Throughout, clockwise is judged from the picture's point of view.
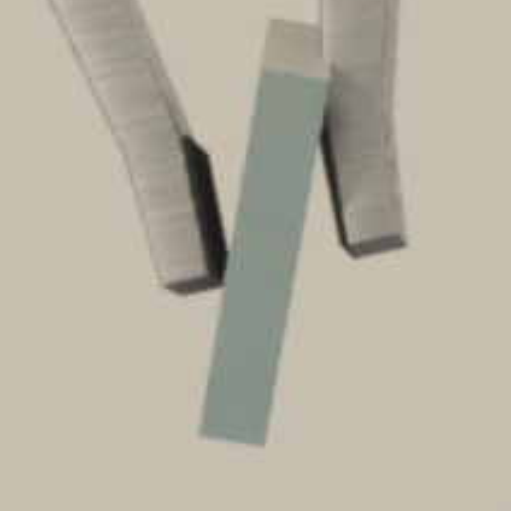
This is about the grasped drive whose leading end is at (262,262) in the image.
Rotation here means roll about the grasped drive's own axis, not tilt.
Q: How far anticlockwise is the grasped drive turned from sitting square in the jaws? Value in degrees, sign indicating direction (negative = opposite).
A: -23

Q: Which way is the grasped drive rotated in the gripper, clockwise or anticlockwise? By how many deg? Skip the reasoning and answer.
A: 23° clockwise

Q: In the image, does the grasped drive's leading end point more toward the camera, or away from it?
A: Toward
